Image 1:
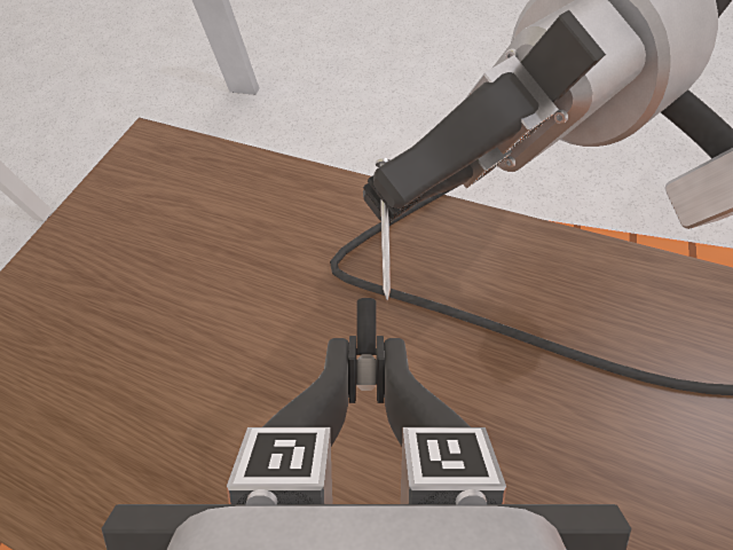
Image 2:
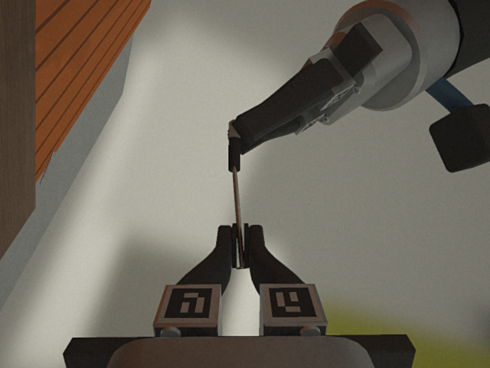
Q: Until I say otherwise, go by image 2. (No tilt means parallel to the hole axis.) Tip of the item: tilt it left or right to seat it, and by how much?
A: Right by 4°

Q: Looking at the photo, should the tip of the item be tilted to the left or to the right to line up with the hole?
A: To the right.

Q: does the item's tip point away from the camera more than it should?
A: no

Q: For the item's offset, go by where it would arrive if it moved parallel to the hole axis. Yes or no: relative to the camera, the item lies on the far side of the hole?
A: No

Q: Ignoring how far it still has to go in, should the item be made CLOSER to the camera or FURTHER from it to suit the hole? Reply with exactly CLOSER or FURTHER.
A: FURTHER
